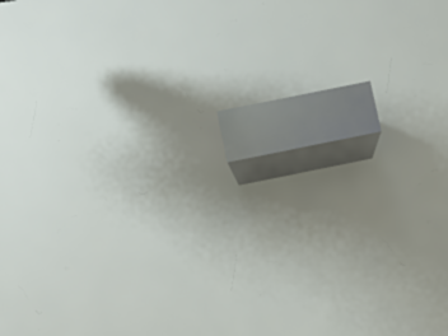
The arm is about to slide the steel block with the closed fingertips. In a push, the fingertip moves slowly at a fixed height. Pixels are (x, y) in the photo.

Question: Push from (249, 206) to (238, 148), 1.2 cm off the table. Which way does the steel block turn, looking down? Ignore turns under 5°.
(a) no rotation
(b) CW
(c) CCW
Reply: b
